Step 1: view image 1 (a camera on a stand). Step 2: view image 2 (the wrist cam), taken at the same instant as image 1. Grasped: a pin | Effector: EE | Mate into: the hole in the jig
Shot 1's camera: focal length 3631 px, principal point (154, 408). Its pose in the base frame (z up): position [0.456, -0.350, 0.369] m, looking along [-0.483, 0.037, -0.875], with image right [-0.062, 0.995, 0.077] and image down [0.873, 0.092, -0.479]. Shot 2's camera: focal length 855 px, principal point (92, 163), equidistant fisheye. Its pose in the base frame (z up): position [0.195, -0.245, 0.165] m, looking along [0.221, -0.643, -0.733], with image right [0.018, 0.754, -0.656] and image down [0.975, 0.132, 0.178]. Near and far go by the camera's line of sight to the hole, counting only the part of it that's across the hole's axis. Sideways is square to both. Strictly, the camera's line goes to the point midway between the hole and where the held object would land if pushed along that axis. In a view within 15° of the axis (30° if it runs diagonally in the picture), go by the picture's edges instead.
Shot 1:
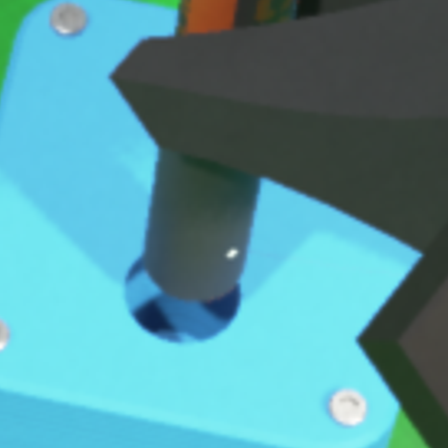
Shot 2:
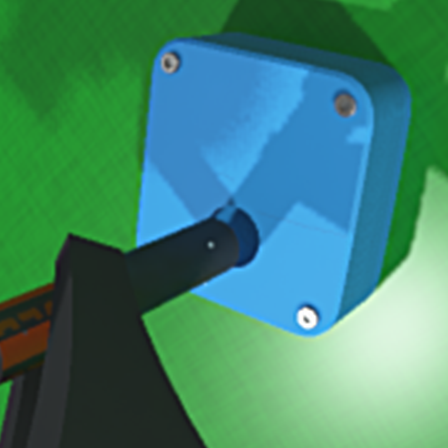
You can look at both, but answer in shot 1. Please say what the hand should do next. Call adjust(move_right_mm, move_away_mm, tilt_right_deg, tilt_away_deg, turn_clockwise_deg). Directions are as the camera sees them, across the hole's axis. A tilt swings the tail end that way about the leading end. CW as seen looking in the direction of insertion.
adjust(-0.6, -0.3, 0, 0, 0)
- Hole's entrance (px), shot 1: (182, 292)
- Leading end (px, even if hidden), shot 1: (193, 262)
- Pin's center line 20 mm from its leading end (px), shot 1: (209, 165)
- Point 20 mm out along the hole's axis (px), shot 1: (198, 197)
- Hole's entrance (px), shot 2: (232, 237)
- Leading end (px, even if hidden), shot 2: (218, 244)
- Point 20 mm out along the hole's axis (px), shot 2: (175, 263)
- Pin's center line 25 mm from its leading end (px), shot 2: (142, 279)
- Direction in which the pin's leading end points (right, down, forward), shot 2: [0.66, -0.18, 0.73]
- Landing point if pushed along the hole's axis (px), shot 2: (234, 236)
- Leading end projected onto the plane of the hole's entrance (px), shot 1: (188, 291)
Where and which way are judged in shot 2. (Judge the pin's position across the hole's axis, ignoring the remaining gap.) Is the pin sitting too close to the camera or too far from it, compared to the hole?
Too close
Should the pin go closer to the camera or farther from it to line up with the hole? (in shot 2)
Farther
